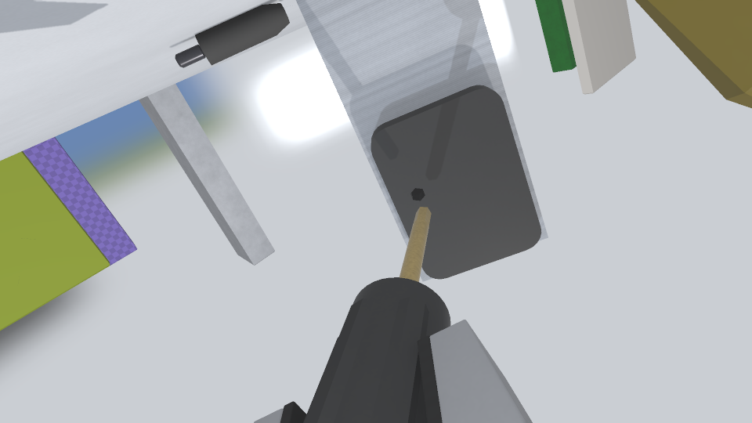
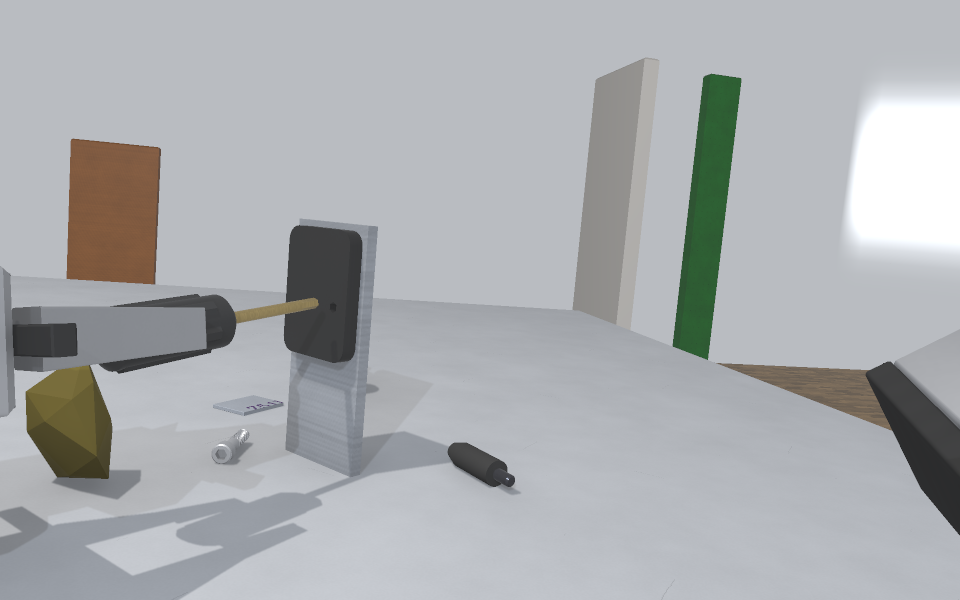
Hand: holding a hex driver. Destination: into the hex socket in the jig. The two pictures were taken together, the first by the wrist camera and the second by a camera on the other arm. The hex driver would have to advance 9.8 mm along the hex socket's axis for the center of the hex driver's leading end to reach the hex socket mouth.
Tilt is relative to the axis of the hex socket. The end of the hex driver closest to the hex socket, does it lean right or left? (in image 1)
It leans right.
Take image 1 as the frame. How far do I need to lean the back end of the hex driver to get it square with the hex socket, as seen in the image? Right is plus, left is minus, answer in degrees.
10°
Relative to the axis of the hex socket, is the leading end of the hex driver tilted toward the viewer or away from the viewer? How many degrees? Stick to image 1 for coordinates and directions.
3° away
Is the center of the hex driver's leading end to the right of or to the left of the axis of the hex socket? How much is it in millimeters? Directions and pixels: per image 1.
1 mm right
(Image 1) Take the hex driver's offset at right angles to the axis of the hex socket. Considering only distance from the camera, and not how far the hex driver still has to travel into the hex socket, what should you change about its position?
Move it closer to the camera
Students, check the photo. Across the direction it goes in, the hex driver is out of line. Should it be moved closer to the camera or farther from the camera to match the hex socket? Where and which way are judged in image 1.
Closer
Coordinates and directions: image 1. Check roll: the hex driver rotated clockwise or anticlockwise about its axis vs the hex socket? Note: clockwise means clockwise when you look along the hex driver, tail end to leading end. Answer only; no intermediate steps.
anticlockwise
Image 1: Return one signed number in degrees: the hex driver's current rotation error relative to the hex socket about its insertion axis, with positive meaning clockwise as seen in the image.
-9
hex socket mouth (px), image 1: (417, 194)
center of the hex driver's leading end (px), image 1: (423, 212)
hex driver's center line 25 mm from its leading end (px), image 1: (415, 252)
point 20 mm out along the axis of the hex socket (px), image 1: (423, 221)
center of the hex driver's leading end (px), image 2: (315, 302)
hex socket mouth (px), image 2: (333, 307)
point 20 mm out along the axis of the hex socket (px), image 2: (295, 309)
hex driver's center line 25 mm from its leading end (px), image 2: (272, 310)
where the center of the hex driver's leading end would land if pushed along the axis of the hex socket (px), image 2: (333, 302)
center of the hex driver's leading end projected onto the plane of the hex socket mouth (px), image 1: (420, 200)
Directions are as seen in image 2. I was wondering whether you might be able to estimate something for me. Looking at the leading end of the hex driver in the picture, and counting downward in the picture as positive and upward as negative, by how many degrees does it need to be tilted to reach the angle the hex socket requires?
+6°
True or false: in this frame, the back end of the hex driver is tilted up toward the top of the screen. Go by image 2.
False
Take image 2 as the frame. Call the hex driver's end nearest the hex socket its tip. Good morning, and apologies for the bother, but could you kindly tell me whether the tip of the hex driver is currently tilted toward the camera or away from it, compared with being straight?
Away
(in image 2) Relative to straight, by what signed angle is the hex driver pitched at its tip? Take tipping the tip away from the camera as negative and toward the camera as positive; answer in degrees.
-9°
